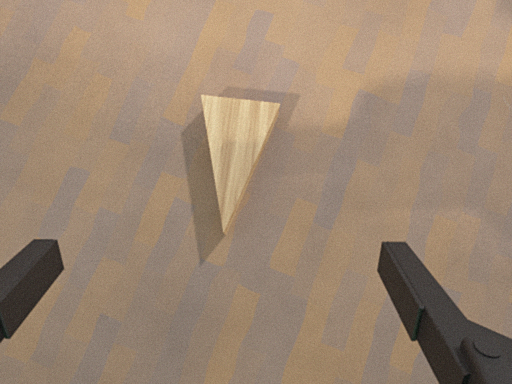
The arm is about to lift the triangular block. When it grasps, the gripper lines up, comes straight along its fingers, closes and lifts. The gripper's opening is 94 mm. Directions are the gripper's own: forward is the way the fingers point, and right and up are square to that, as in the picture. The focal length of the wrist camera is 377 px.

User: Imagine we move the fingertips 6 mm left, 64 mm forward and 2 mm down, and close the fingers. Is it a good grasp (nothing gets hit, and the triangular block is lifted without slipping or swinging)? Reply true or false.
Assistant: true
